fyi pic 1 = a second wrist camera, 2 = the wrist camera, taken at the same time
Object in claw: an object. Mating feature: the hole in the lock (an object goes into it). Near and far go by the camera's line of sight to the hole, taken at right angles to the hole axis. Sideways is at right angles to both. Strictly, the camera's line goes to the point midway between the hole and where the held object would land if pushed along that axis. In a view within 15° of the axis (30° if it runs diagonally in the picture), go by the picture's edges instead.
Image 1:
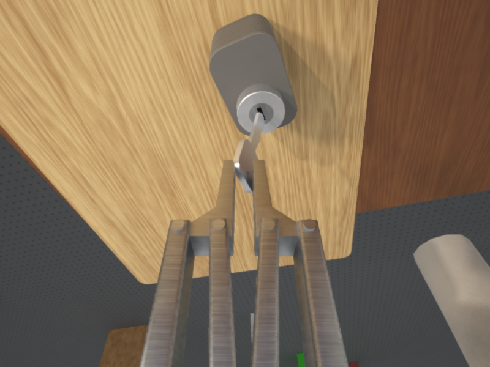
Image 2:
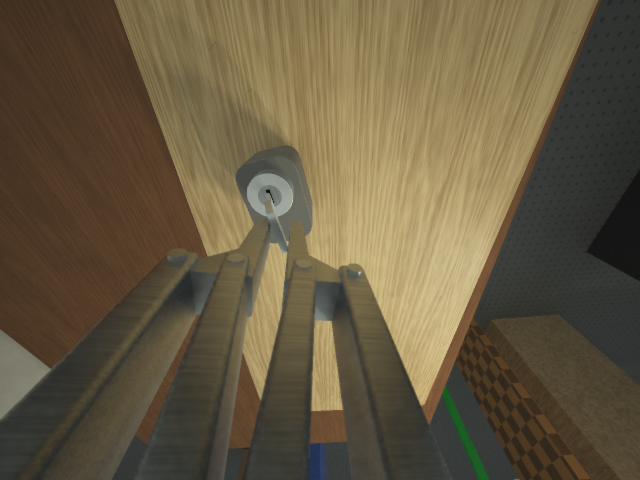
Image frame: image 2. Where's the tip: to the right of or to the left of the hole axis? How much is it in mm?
0.0 mm

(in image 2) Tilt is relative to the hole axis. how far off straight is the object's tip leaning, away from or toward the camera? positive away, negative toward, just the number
+9°

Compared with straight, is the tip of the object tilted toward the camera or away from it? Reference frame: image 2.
The tip is tilted 9° away from the camera.

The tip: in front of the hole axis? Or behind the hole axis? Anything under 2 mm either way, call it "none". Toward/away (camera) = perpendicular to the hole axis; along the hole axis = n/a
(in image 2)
none

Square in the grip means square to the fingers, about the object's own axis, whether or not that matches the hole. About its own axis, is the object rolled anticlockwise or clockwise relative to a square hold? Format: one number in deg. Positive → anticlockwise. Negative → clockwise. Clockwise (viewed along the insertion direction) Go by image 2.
23

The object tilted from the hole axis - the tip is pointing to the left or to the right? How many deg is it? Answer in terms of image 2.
11° left

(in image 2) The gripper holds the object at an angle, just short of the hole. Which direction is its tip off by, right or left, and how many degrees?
Left, 11 degrees

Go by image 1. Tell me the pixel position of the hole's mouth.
(261, 114)

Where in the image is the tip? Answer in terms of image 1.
(261, 115)

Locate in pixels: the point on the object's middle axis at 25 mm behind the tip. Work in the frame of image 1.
(254, 142)

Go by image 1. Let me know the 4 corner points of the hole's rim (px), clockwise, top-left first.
(256, 108), (260, 106), (265, 119), (261, 121)

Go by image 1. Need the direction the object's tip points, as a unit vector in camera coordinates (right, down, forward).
[0.19, -0.73, 0.66]

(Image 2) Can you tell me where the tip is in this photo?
(269, 197)

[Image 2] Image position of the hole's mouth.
(269, 196)

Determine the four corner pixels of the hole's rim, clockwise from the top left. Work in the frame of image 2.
(265, 190), (269, 189), (274, 203), (270, 203)

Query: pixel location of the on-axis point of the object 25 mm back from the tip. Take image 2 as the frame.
(273, 211)

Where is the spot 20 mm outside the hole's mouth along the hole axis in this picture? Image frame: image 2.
(264, 209)

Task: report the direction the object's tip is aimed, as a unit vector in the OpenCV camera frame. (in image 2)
[-0.26, -0.46, 0.85]

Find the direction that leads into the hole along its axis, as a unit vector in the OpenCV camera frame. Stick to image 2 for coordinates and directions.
[-0.02, -0.52, 0.85]

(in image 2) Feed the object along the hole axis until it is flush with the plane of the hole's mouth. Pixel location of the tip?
(270, 196)

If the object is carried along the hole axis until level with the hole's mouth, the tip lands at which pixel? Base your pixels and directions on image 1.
(261, 114)
